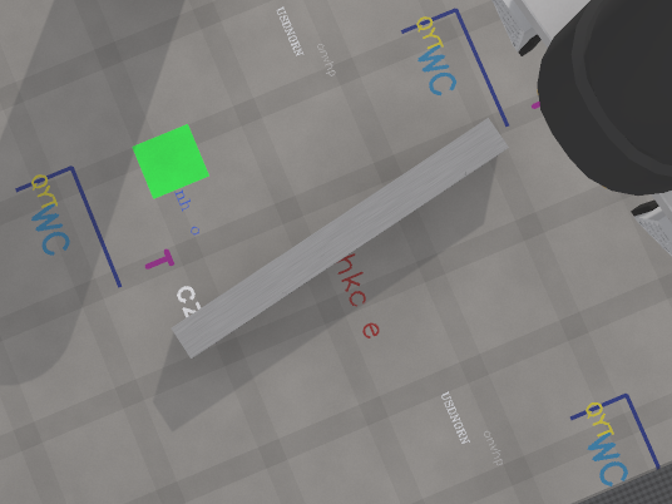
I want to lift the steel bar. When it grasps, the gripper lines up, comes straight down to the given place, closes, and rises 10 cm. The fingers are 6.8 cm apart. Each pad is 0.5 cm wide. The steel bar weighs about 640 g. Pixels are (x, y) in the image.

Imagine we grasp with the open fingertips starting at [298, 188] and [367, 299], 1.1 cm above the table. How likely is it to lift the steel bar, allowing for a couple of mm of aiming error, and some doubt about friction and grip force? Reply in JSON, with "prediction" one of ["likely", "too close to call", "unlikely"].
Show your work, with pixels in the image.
Way in: clear.
The fingers overlap it by 1.2 cm from their tips.
Width at the pads: 1.8 cm
Once gripped, the pads press on it head-on.
Weight: about 640 g
Center of mass: [339, 239], 0.4 cm horizontally from the middle of where it's gripped
The pads can hold that.
Answer: {"prediction": "likely"}
